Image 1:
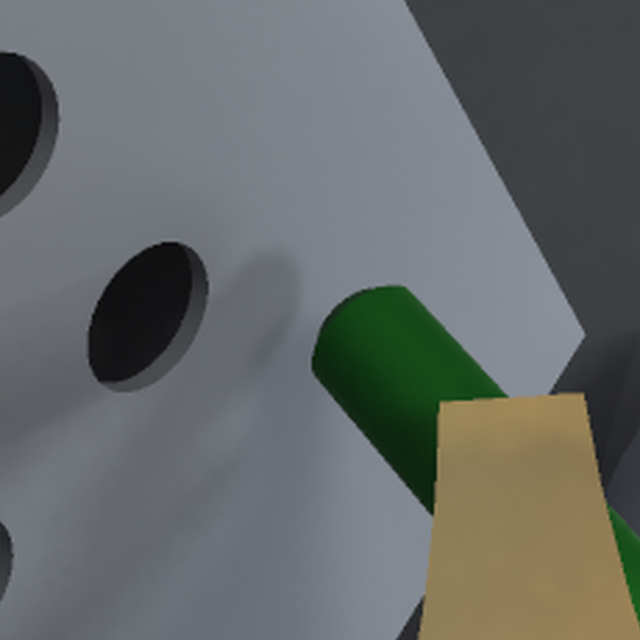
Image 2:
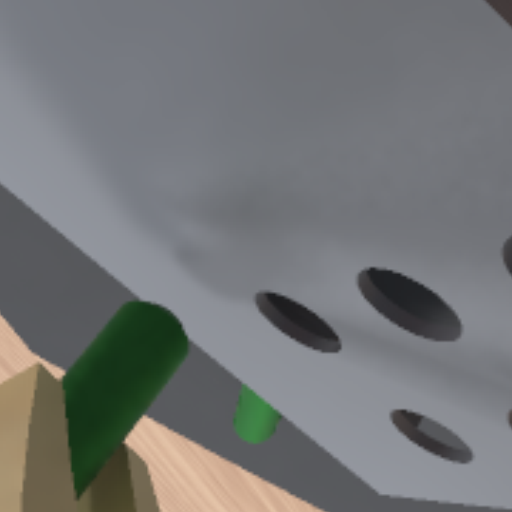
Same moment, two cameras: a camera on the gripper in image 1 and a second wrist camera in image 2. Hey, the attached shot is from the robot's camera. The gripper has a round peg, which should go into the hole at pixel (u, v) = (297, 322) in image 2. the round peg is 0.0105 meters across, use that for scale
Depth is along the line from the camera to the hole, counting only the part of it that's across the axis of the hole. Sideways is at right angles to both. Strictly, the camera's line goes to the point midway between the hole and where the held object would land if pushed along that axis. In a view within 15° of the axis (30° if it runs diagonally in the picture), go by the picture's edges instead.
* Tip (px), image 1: [352, 321]
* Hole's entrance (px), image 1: [149, 317]
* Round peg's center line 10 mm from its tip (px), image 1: [424, 402]
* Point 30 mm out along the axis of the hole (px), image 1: [446, 479]
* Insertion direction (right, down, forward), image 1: [-0.77, -0.27, 0.58]
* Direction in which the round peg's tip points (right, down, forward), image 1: [-0.60, -0.55, 0.58]
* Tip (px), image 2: [160, 323]
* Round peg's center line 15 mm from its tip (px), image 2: [95, 405]
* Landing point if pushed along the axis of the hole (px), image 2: [195, 273]
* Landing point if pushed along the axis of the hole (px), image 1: [282, 286]
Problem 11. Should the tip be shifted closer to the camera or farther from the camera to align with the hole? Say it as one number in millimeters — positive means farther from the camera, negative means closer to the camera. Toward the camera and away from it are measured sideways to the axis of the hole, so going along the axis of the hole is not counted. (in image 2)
-6
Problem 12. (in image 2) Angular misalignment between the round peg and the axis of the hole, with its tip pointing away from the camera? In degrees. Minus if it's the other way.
19
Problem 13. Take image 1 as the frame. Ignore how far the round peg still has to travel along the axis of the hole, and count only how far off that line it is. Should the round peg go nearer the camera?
Yes
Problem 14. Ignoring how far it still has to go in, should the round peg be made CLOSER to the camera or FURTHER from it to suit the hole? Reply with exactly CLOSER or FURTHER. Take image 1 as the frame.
CLOSER
